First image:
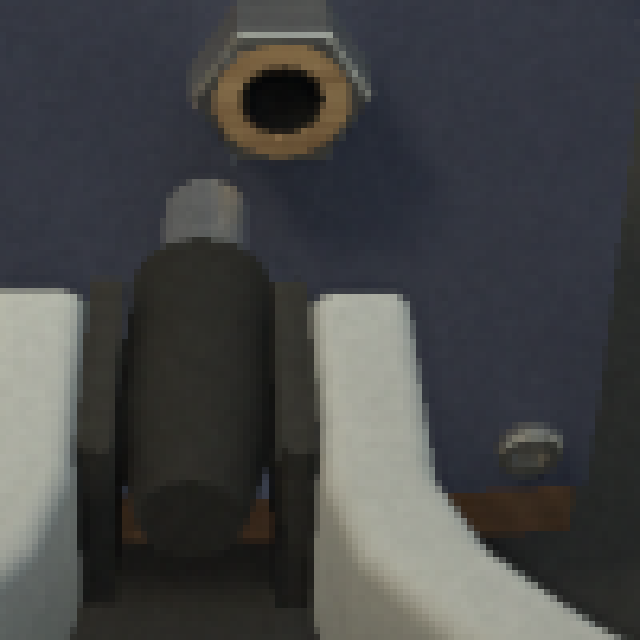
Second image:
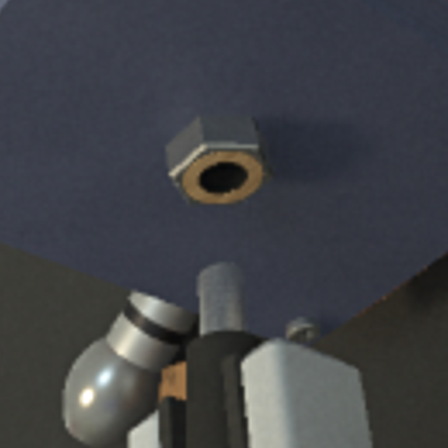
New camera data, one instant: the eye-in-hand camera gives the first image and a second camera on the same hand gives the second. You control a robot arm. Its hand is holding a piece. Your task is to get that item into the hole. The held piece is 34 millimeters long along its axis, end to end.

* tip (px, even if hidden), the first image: [206, 206]
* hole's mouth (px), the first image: [282, 100]
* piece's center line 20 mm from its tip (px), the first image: [198, 375]
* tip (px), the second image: [220, 271]
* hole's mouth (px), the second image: [223, 178]
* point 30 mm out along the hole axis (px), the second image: [252, 400]
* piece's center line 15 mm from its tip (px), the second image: [226, 381]
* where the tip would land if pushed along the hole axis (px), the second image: [212, 209]
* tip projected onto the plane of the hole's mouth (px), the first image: [206, 133]
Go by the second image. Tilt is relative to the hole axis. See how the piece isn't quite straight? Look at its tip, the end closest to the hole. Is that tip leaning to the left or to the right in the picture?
Right
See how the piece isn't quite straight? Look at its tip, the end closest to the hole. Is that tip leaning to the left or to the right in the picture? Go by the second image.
Right
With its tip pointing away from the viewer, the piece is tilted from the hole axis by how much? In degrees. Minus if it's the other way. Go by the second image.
1.5
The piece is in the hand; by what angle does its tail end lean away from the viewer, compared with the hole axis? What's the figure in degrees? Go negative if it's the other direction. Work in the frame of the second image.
-1.5
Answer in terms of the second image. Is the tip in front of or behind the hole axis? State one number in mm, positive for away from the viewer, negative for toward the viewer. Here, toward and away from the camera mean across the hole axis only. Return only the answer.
5.9
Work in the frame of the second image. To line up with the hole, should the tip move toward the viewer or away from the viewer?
toward
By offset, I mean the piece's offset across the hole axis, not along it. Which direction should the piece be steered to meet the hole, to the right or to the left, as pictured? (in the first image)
It should be steered to the right.
